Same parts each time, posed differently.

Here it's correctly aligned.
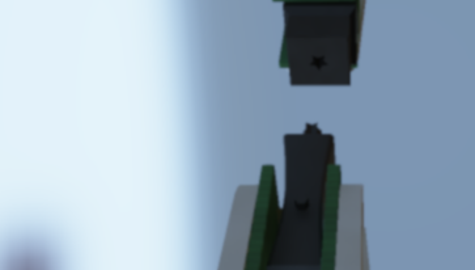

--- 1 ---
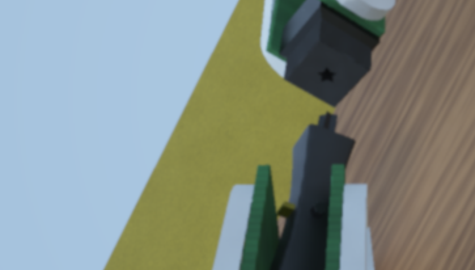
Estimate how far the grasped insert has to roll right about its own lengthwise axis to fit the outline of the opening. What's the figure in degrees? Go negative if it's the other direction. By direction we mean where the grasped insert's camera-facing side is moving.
11.1

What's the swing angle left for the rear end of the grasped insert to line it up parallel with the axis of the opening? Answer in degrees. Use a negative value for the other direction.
-5.4

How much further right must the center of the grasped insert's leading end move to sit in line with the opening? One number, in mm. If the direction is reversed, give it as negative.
-1.2

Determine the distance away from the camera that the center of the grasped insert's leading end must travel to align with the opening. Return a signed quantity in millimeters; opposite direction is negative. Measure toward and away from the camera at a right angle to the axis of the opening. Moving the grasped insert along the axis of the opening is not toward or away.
4.2

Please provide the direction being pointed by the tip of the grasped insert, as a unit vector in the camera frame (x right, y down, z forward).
[0.10, -0.75, 0.65]
